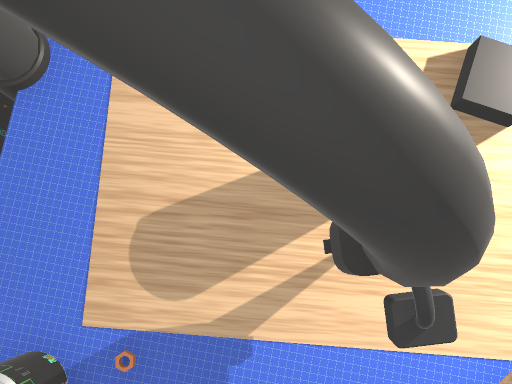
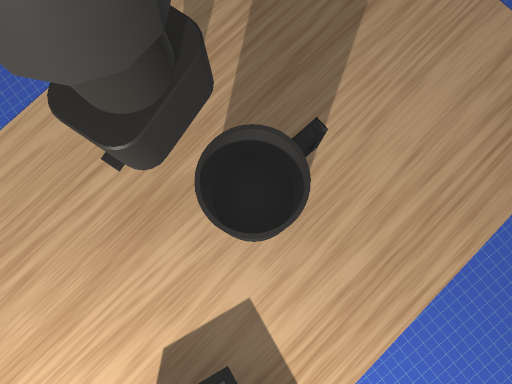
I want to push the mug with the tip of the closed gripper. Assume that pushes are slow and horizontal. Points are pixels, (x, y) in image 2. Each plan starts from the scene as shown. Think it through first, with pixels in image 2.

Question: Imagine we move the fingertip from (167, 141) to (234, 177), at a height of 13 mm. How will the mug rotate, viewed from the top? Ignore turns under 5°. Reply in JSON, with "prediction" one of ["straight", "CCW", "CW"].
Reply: Center of mass: (259, 185)
The line of the push goes through the center of mass.
That leaves almost no lever to turn it.
Answer: {"prediction": "straight"}

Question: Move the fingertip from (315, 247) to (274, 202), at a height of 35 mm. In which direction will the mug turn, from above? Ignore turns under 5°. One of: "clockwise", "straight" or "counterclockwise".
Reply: Center of mass: (259, 185)
Looking along the push, its line passes 1 mm right of the center of mass.
That leaves almost no lever to turn it.
Answer: straight
